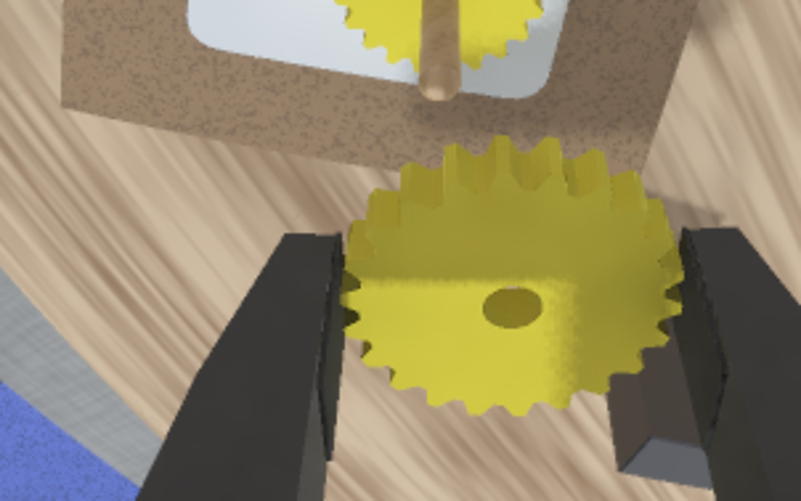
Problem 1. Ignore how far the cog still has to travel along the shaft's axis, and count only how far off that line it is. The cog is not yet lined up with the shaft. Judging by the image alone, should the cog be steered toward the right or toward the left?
Toward the left
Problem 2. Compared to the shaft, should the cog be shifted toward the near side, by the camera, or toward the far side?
Toward the near side, 1.0 mm.
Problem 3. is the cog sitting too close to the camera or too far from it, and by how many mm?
too far from the camera, 1.0 mm
